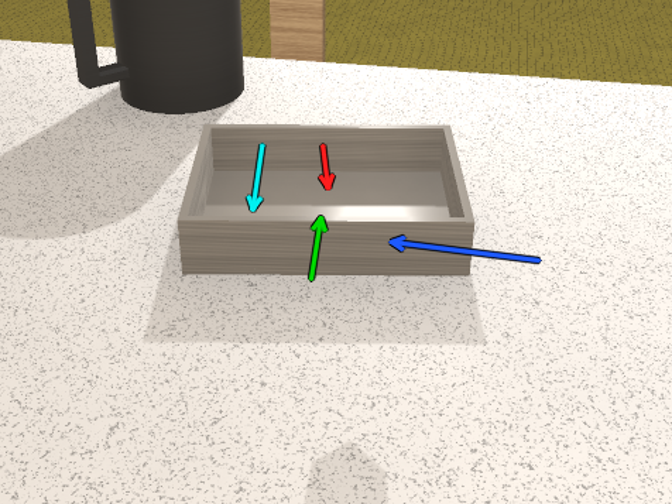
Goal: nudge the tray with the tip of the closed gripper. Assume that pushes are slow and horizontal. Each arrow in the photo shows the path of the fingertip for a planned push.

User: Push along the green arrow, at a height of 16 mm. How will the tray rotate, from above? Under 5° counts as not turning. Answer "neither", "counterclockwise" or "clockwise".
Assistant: neither
